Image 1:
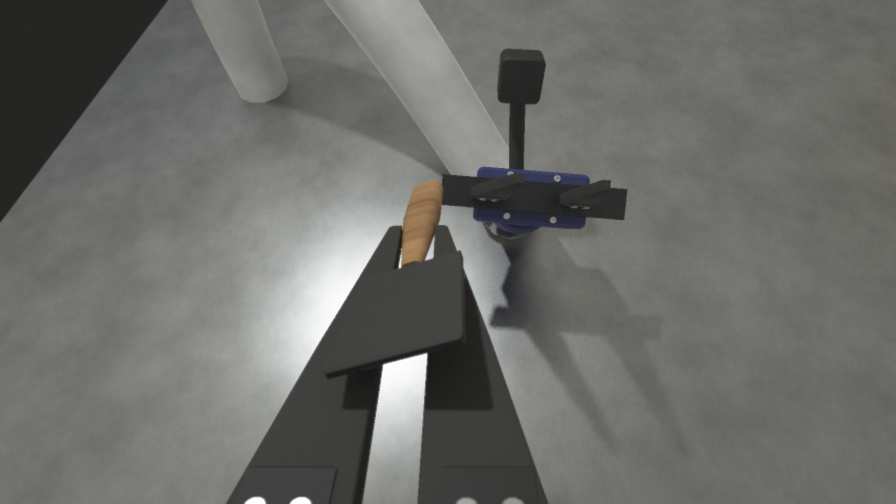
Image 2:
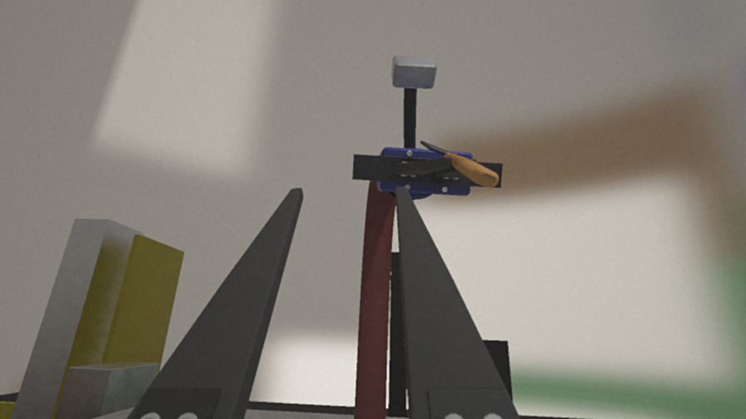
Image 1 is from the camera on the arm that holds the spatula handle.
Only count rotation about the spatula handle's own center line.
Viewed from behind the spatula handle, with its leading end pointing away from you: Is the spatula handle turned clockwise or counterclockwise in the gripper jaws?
counterclockwise

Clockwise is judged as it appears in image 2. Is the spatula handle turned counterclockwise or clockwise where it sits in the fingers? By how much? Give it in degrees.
17° clockwise

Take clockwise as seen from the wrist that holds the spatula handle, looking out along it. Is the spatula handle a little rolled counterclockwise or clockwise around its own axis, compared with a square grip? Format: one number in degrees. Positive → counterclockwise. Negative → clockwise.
+17

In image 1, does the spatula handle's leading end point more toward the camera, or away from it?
away
